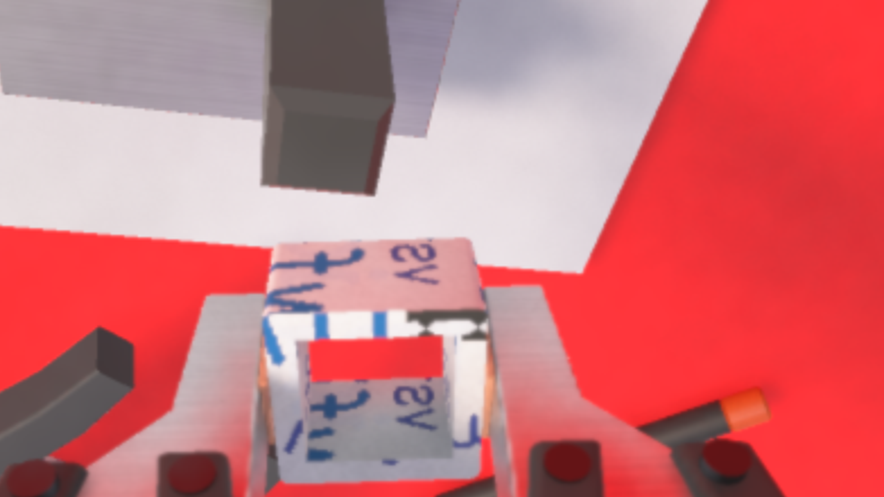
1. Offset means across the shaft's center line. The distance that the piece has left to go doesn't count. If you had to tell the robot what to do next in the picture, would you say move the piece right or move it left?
I'd say move it left.
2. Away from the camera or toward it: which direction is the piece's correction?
Toward the camera.
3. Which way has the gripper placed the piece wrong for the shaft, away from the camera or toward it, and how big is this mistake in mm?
Away from the camera, 11.0 mm.
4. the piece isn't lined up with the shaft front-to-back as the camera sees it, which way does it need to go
forward, toward the camera
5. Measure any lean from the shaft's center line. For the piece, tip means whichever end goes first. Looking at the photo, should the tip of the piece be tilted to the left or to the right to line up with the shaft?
To the left.
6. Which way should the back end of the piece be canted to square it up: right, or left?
It should be canted right.
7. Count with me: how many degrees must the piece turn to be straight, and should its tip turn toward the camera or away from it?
15 degrees, toward the camera.
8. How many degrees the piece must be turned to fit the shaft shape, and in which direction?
10° clockwise
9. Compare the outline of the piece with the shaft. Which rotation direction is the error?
Counterclockwise
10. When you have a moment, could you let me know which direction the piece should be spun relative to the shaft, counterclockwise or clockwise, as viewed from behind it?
Clockwise
